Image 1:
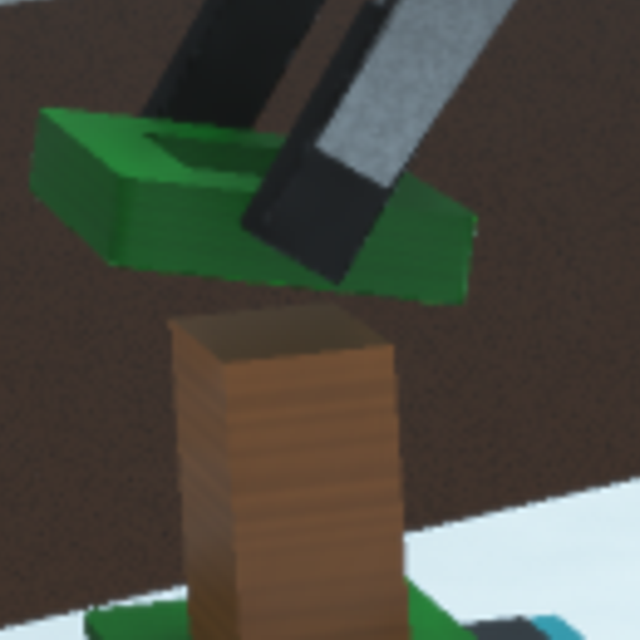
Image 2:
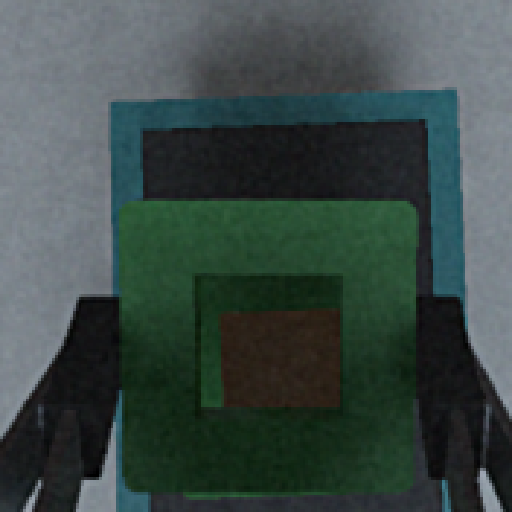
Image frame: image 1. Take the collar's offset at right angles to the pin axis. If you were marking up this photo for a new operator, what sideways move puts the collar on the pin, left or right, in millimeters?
Right, 4.7 mm
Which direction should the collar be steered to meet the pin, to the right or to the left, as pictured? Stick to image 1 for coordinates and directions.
It should be steered to the right.
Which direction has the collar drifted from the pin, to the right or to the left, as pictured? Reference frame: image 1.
It has drifted to the left.
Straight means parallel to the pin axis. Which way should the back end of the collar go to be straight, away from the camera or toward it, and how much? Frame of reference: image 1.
Toward the camera, 4 degrees.
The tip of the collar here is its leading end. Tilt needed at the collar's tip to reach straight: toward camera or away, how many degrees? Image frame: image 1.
Away, 4°
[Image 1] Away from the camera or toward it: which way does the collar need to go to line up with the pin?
away
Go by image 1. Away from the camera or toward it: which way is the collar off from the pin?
toward
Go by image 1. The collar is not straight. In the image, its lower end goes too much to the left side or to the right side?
left
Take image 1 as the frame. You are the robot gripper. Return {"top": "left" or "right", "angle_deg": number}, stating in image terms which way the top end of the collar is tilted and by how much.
{"top": "right", "angle_deg": 11}
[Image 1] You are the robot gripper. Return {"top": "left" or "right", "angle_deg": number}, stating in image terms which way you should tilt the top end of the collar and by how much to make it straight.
{"top": "left", "angle_deg": 11}
